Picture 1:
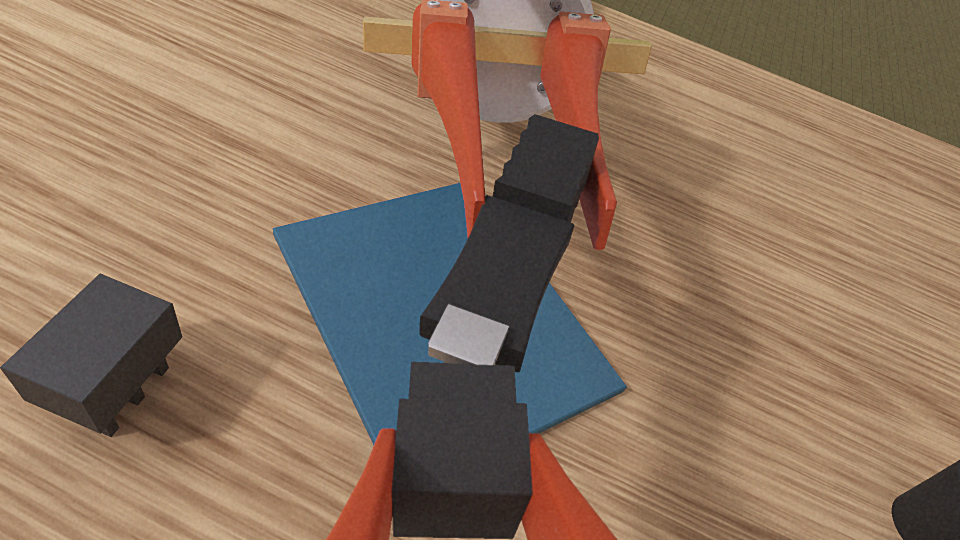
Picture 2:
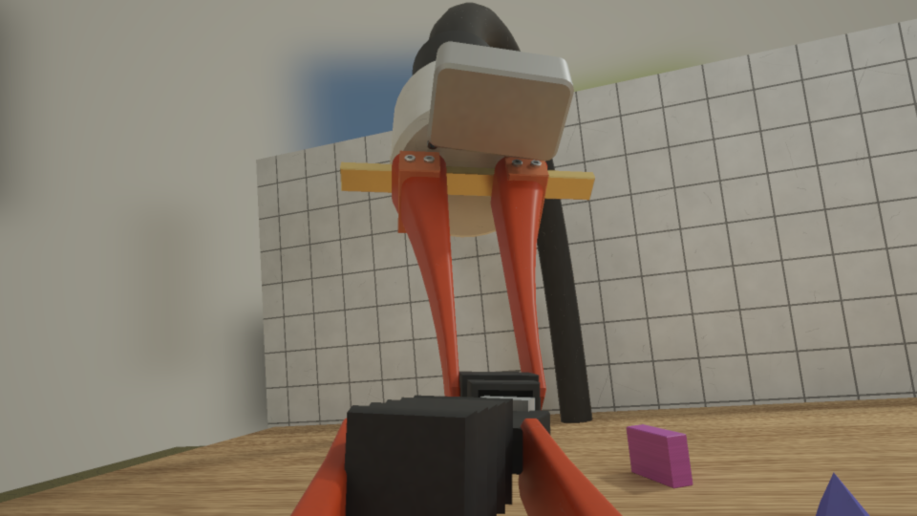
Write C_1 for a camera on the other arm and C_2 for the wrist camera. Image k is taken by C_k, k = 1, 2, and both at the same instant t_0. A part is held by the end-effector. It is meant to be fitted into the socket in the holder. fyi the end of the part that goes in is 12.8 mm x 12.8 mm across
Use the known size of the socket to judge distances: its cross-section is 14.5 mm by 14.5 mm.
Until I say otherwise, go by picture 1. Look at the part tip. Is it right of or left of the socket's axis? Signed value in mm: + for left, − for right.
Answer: +0.6

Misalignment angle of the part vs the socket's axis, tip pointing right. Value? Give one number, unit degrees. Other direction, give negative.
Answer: -21

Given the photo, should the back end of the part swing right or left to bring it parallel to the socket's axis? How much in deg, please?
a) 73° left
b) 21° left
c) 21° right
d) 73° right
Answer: b

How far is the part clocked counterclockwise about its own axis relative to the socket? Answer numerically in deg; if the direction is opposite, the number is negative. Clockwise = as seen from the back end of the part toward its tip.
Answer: 0
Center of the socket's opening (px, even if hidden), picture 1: (459, 388)
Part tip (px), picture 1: (456, 373)
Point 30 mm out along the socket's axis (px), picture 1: (460, 268)
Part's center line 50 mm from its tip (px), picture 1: (533, 207)
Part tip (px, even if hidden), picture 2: (510, 422)
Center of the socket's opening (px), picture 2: (505, 418)
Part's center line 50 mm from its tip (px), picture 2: (454, 451)
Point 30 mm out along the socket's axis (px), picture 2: (529, 437)
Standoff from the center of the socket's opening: 3.5 mm
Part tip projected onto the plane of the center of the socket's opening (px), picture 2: (507, 420)
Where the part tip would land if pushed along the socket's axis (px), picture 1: (456, 389)

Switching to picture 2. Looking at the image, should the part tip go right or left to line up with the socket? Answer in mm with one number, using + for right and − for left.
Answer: -0.5
